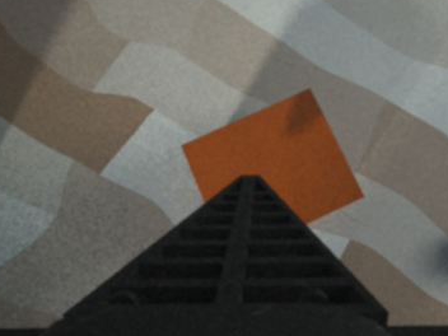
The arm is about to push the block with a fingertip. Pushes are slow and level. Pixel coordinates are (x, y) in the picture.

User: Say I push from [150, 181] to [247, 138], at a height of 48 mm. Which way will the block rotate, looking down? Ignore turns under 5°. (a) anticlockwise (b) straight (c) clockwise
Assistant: c

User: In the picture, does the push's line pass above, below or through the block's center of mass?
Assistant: Above it

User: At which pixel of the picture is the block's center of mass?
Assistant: [271, 175]

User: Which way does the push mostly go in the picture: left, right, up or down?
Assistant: right
